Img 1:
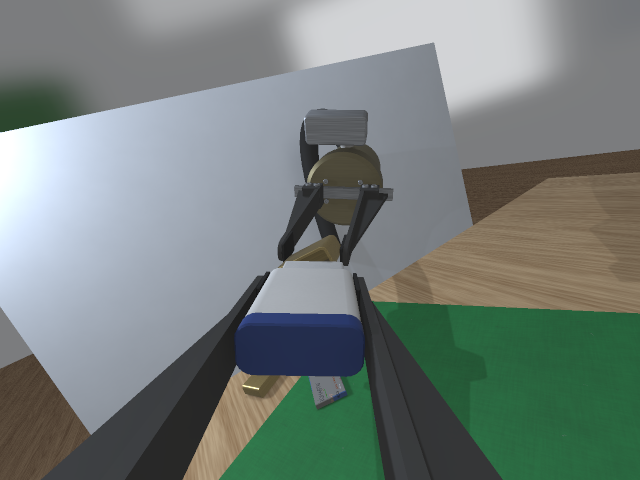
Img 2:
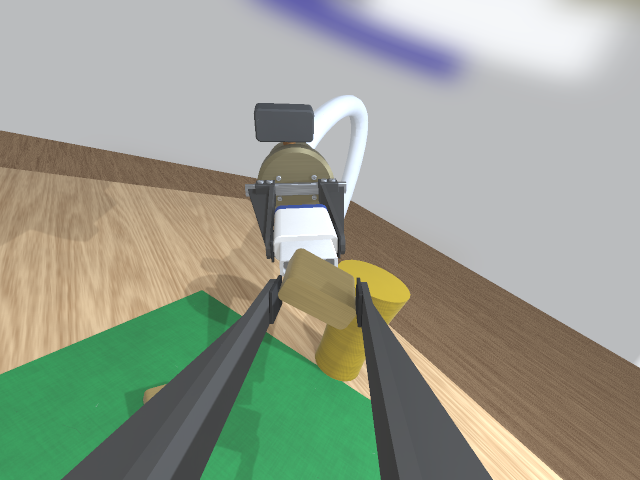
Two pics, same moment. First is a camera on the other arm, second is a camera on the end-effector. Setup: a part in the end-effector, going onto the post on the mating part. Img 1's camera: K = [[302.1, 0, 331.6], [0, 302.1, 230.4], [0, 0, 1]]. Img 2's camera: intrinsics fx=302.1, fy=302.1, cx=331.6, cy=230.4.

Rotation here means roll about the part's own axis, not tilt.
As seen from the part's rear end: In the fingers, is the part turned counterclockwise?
No
